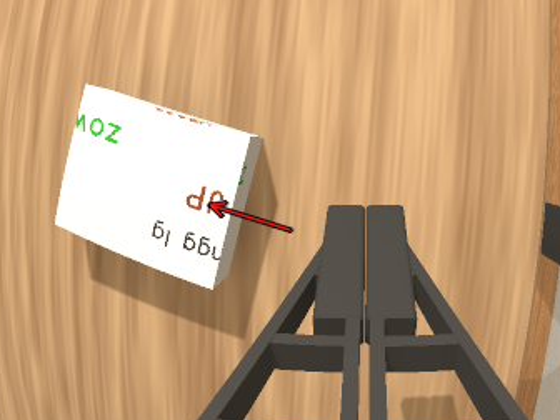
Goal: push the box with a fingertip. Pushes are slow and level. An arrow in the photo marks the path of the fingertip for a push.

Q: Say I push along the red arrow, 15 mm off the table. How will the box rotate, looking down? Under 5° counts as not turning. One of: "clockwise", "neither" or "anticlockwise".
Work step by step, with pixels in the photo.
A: The push goes from (290, 230) to (210, 205).
In the photo, it goes mostly left.
The center of mass is at (154, 183). Projected to the push's height, it's at (149, 183).
The push's line passes through the center of mass.
Pushing left, through the center of mass, slides it with almost no turn.
Answer: neither
